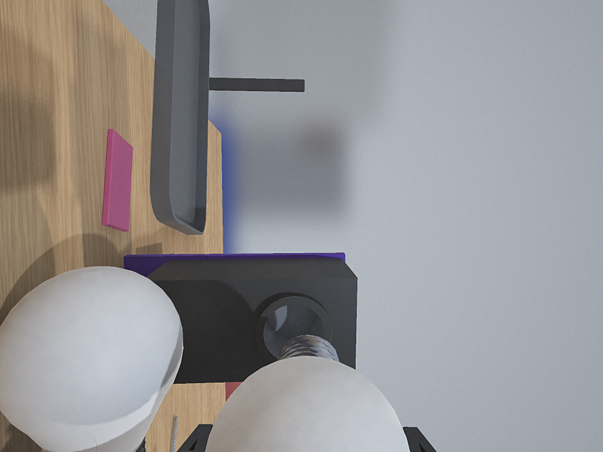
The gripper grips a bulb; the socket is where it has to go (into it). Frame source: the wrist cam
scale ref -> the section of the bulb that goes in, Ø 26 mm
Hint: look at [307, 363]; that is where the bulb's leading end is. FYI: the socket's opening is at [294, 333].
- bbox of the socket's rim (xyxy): [263, 304, 324, 362]
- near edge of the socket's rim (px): [290, 304]
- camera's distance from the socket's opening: 17.2 cm
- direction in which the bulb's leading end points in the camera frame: [0.02, -0.08, 1.00]
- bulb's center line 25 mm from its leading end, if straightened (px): [313, 398]
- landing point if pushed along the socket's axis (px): [305, 349]
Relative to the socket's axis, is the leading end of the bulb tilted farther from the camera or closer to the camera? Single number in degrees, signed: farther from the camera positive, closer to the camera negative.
3
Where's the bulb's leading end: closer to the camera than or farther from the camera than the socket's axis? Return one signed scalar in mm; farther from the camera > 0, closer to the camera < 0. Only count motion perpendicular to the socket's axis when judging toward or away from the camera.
8.0
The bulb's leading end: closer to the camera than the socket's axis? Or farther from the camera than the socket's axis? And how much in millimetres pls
8.0 mm farther
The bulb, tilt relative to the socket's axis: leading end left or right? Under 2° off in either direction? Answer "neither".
right
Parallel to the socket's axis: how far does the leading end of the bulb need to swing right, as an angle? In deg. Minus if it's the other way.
-4
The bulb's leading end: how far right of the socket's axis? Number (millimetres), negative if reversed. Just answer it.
4.1
